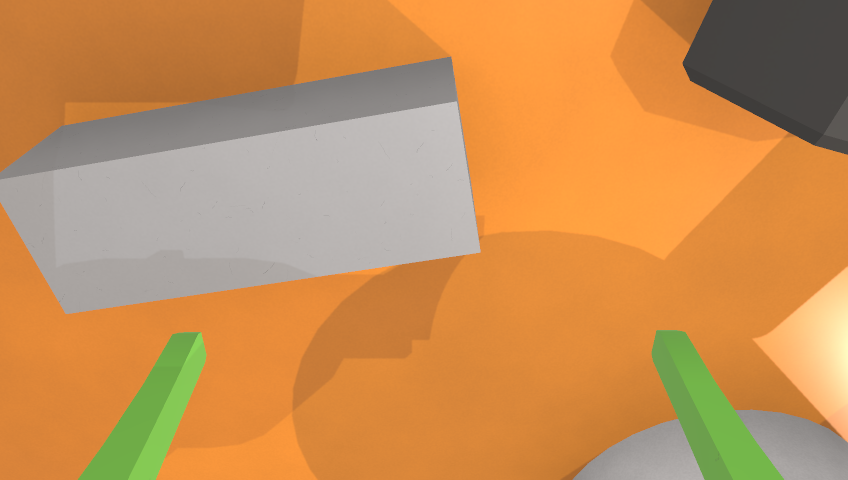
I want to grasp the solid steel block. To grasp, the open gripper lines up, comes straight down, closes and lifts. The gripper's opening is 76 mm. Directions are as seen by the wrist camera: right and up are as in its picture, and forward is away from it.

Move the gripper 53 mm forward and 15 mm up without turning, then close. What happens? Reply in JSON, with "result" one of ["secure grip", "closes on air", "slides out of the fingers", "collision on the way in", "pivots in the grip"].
{"result": "collision on the way in"}

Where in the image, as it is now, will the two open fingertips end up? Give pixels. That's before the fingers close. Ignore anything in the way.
(277, 250) and (580, 248)

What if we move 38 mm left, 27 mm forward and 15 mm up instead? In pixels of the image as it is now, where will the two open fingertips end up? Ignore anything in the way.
(68, 250) and (427, 249)

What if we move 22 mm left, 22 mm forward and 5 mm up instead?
(131, 302) and (506, 300)
